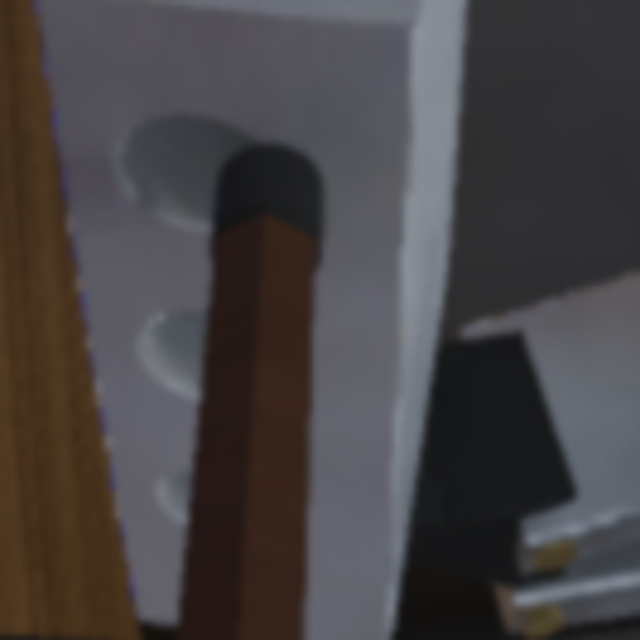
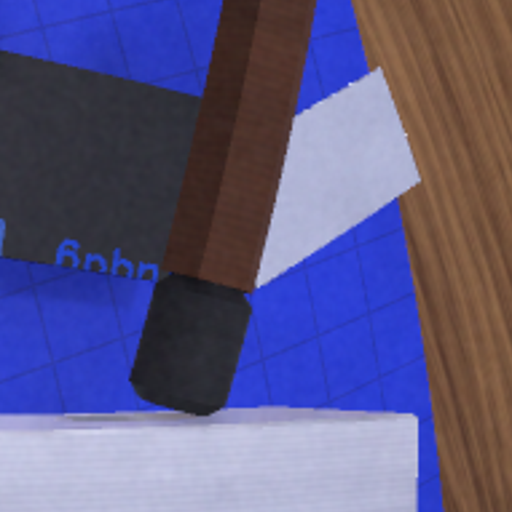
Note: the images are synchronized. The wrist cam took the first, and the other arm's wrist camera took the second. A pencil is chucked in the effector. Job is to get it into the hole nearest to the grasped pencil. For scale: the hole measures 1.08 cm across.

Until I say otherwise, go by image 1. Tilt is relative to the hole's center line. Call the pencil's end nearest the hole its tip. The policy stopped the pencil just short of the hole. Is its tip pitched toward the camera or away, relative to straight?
Its tip is pitched away from the camera.

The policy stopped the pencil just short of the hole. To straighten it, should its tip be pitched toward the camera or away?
Its tip should be pitched toward the camera.

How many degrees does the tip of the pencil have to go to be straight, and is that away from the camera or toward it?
16°, toward the camera

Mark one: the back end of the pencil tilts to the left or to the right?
right

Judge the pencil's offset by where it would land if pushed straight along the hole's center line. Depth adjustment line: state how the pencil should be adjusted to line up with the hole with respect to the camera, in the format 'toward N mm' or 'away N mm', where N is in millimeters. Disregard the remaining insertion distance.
away 2.6 mm

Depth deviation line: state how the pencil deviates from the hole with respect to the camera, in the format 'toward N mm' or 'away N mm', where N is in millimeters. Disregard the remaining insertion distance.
toward 2.6 mm

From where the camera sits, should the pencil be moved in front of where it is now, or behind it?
behind

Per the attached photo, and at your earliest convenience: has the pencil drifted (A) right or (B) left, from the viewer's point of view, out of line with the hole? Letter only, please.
A
